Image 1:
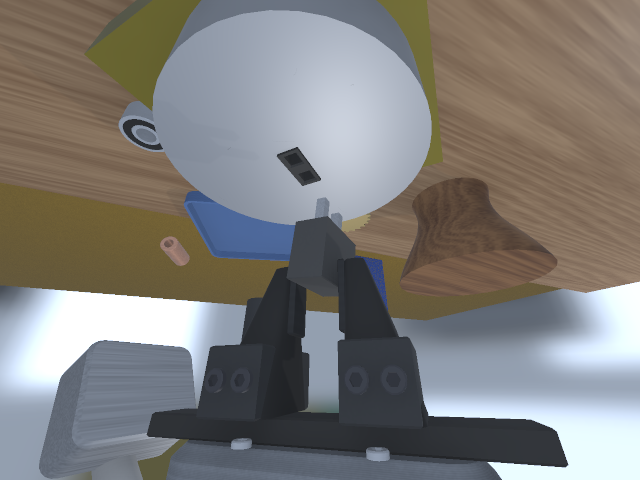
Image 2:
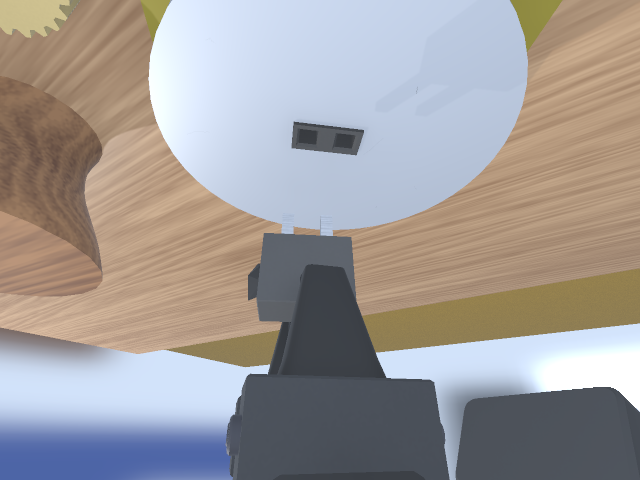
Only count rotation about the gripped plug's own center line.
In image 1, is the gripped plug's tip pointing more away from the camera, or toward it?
Away
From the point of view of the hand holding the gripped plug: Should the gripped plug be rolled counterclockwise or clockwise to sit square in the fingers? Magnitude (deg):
9 degrees clockwise
